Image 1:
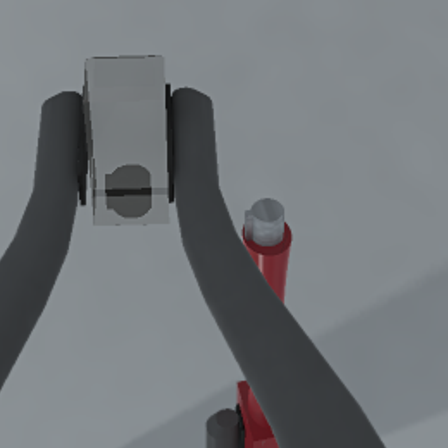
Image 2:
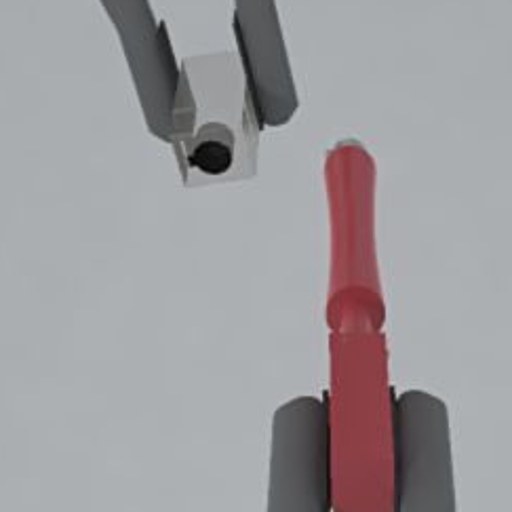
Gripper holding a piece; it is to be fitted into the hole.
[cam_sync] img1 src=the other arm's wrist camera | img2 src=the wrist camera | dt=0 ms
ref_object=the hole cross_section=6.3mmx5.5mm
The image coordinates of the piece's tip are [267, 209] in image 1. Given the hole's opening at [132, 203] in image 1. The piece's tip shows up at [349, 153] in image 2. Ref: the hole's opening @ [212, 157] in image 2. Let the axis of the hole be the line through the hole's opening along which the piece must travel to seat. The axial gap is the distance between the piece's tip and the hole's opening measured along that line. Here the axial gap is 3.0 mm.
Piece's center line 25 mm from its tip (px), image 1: [264, 322]
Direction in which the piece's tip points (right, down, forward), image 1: [-0.03, -0.77, -0.63]
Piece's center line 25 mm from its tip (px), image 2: [353, 258]
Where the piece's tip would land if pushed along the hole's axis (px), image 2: [349, 141]
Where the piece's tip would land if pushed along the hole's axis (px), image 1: [268, 195]

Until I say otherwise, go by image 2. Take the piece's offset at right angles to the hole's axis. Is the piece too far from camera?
No

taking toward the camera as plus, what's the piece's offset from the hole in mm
+4.2 mm

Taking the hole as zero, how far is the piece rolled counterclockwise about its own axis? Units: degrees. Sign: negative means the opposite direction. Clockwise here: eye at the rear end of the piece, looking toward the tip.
-10

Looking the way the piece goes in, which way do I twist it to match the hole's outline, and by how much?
Counterclockwise, 10°

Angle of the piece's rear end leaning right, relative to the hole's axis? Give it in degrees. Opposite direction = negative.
1

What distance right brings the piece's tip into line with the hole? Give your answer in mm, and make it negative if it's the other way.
-18.7
